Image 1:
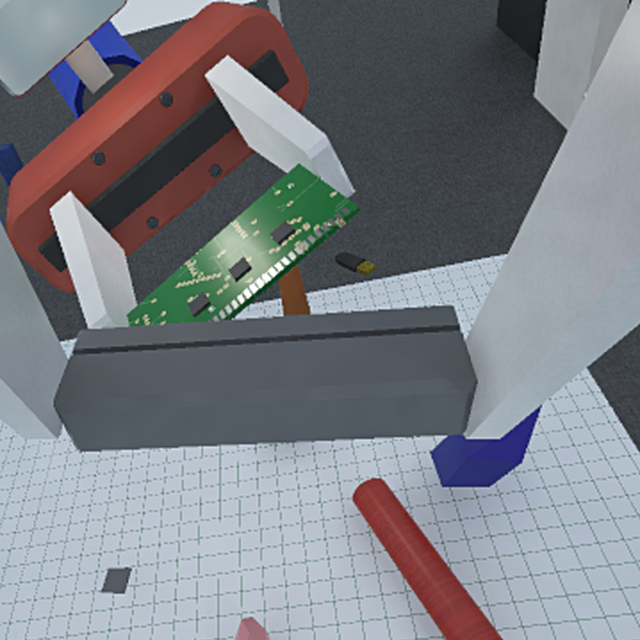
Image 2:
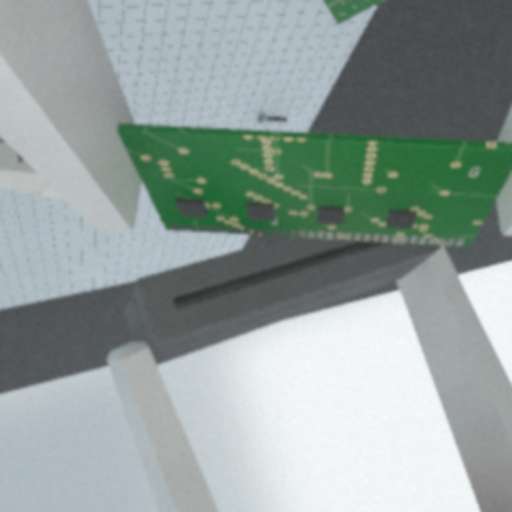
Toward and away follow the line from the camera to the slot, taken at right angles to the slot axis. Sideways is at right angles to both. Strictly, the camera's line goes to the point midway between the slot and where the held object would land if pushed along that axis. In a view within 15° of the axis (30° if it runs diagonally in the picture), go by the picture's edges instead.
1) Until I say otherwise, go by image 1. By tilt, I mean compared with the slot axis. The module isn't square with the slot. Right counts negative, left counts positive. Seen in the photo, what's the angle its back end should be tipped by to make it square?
-18.7°

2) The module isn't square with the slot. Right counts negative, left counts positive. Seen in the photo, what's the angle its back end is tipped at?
18.7°

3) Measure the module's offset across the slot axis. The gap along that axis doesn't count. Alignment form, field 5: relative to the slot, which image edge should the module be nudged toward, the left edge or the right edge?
Right edge

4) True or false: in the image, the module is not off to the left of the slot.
False

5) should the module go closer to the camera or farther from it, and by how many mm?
closer to the camera, 0.9 mm

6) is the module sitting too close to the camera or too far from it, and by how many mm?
too far from the camera, 0.9 mm

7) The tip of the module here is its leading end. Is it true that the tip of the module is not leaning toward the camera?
No

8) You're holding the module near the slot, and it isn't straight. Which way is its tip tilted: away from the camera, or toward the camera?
toward

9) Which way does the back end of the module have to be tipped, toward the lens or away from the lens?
Toward the lens
